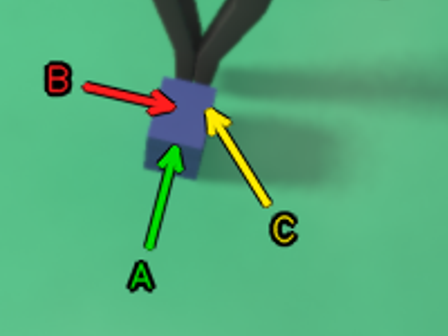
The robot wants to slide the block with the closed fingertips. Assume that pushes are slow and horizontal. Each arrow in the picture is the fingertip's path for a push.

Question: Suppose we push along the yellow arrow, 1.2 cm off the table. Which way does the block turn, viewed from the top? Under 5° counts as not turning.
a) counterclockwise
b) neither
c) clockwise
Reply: a
